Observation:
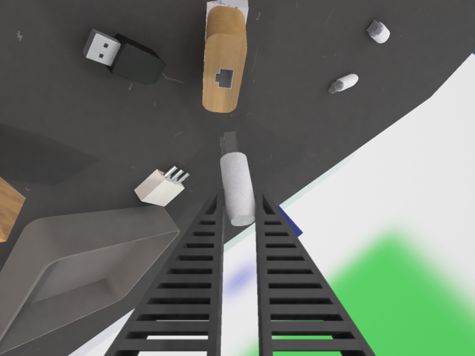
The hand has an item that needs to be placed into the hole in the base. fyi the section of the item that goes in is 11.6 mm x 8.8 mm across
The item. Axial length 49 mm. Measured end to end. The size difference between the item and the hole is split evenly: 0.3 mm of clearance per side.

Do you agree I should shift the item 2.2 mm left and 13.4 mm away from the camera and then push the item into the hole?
Not yet. That move goes the wrong way. Swing the item's back end 7° left, pivoting on its tip. Turn it 9° clockwise, as seen from its back end. Move the item 2.2 mm left and 13.4 mm towards the camera. Then guide it straight in.
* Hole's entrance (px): [225, 78]
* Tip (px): [229, 138]
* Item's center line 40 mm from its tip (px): [240, 203]
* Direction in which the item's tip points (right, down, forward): [-0.14, -0.84, 0.53]
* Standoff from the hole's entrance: 33.7 mm
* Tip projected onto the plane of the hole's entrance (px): [229, 97]
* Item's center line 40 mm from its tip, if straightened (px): [230, 203]
